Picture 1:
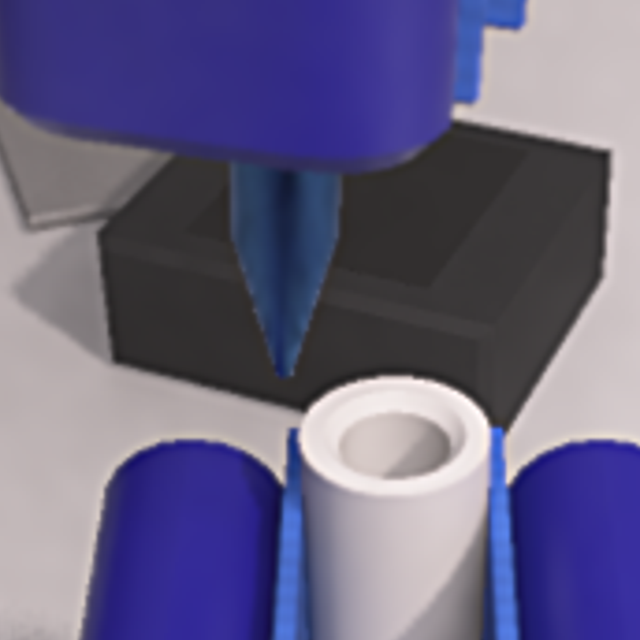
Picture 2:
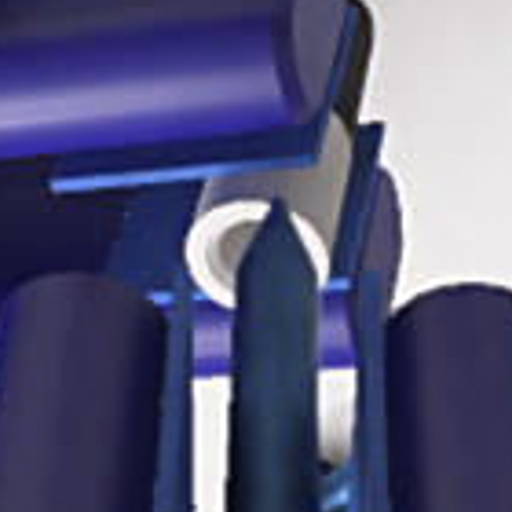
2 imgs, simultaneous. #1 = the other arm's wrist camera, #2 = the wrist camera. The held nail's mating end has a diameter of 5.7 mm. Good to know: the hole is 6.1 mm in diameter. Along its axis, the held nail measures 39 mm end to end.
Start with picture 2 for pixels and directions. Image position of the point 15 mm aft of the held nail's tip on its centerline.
(275, 344)
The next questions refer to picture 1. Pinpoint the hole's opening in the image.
(394, 434)
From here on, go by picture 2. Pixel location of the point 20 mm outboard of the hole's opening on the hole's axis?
(208, 451)
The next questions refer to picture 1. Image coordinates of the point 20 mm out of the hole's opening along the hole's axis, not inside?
(393, 104)
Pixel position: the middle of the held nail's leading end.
(283, 374)
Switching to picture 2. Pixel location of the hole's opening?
(257, 259)
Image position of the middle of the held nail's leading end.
(278, 200)
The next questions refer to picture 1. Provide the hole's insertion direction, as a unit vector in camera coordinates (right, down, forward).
[0.00, 0.77, 0.64]
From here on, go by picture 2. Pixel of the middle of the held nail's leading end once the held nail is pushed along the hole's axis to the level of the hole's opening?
(281, 187)
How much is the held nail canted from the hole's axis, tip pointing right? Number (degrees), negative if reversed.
-8
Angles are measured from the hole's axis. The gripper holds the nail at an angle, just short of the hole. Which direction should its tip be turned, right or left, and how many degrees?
Right, 8 degrees
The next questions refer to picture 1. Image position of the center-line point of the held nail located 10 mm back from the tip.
(285, 206)
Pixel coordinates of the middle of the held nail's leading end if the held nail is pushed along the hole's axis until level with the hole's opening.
(284, 397)
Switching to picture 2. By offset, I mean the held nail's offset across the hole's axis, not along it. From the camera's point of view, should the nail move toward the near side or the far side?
Toward the far side.
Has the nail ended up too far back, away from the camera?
No
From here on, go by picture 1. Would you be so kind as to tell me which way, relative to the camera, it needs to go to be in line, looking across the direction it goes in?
Toward the camera
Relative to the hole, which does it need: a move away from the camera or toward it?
toward
